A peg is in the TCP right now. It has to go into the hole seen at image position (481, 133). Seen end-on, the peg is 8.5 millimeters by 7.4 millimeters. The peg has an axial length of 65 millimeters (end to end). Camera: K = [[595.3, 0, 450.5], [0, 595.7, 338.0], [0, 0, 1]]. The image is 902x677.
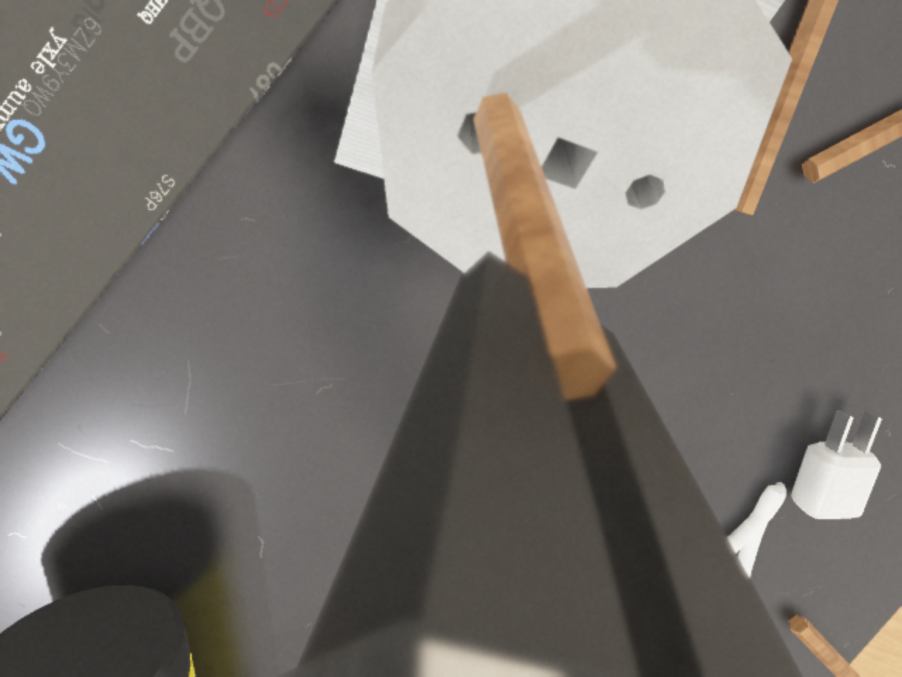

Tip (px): [496, 114]
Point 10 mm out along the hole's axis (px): [484, 159]
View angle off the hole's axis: 27°
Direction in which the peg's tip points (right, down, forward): [-0.07, -0.69, 0.72]
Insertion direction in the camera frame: [-0.01, -0.72, 0.69]
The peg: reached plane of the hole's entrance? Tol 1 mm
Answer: No
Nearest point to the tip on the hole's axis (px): [483, 150]
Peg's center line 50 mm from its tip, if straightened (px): [522, 303]
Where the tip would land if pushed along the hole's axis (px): [494, 97]
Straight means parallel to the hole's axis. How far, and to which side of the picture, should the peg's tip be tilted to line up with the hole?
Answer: 4° to the right
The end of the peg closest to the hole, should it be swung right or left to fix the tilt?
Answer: It should be swung right.
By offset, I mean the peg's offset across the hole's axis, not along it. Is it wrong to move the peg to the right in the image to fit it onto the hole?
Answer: Yes
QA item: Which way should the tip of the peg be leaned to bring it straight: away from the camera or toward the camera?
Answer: The tip should be leaned 2° toward the camera.
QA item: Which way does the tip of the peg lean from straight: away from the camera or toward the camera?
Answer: The tip leans 2° away from the camera.
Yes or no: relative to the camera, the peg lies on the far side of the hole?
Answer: No
